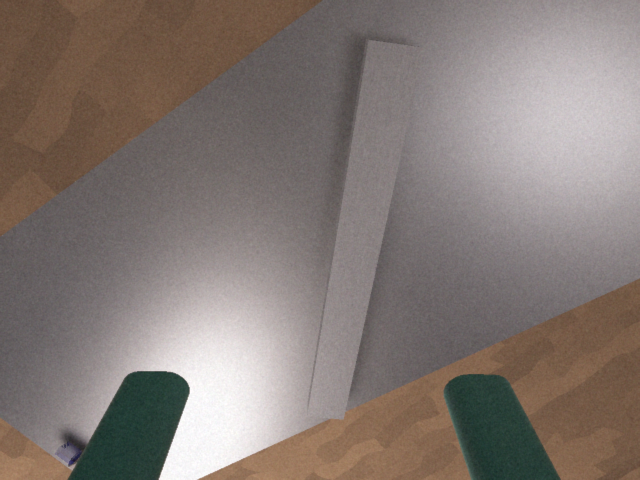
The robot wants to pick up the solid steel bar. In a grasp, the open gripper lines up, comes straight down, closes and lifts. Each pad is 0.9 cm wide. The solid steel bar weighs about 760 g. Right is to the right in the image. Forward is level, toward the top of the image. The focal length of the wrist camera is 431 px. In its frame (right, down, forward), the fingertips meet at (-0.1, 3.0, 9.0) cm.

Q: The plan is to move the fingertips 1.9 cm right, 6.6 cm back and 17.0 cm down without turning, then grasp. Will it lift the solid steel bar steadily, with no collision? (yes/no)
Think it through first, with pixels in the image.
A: Open fingertips: (309, 262) and (391, 263)
Their height above the table: 0.7 cm
Way in: clear.
The fingers overlap it by 0.6 cm from their tips.
Width at the pads: 2.7 cm
Once gripped, the pads press on it about 5° from head-on.
Weight: about 760 g
Center of mass: (352, 265), 0.2 cm horizontally from the middle of where it's gripped
The pads can hold that.
Answer: yes
